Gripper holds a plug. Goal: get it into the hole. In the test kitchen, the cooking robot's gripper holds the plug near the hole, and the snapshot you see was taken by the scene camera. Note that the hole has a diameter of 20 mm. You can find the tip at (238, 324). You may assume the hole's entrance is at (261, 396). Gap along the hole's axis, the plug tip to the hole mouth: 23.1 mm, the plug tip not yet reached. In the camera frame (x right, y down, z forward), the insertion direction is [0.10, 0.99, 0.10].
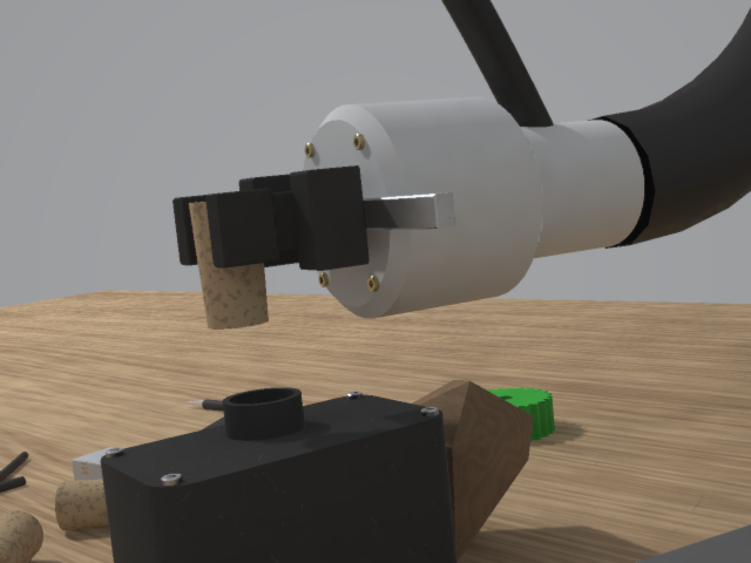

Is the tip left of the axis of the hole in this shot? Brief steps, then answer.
Tip at (238, 324), hole at (261, 396)
Gap along the axis ≈ 23.1 mm
Pushed straight in, it lands at (247, 399)
Its miss has a component of 15.1 px left
Scale that way ≈ 3.32 px/mm
Offset = 15.1 / 3.32 = 4.5 mm
Final answer: yes

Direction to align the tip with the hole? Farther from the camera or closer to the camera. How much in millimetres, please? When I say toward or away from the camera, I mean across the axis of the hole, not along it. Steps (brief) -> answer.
Tip at (238, 324), hole at (261, 396)
Gap along the axis ≈ 23.1 mm
Pushed straight in, it lands at (247, 399)
Its miss has a component of 1.0 px closer to the camera
Scale that way ≈ 0.65 px/mm
Offset = 1.0 / 0.65 = 1.5 mm
Final answer: farther, 1.5 mm

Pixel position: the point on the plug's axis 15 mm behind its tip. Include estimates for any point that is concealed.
(232, 274)

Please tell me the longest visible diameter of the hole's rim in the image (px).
66 px

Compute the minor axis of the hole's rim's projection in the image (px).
13 px

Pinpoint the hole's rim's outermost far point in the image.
(260, 390)

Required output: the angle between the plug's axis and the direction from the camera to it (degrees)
83 degrees

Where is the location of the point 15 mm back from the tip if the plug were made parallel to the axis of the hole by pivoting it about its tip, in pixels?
(232, 274)

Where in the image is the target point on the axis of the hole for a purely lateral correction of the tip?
(253, 321)
